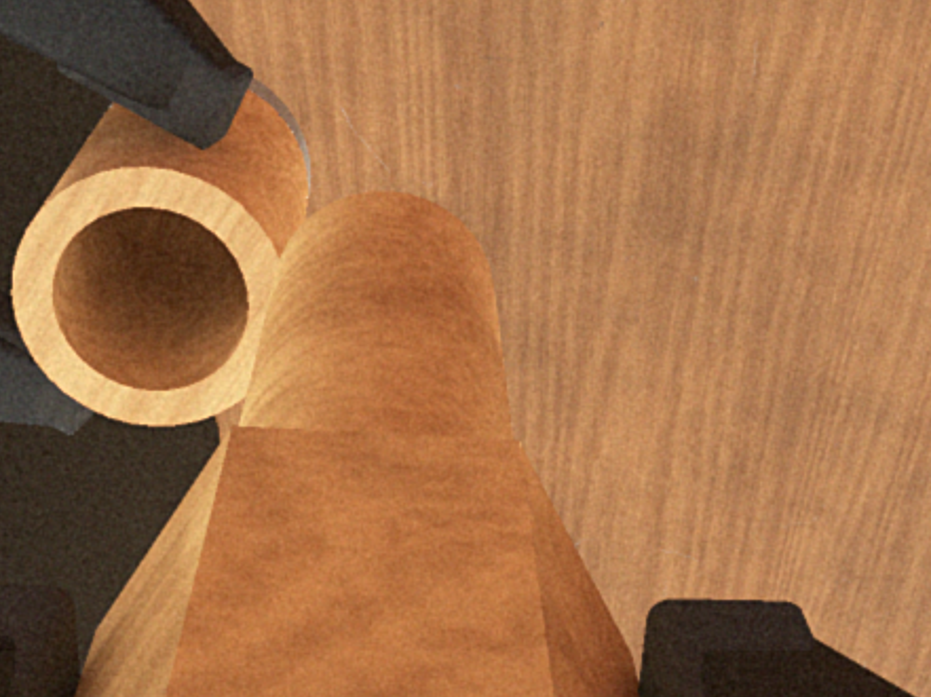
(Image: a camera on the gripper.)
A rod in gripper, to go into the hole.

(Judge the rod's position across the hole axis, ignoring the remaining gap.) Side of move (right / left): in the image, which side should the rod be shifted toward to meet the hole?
Left
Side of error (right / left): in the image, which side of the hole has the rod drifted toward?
Right
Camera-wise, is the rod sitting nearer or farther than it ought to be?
nearer
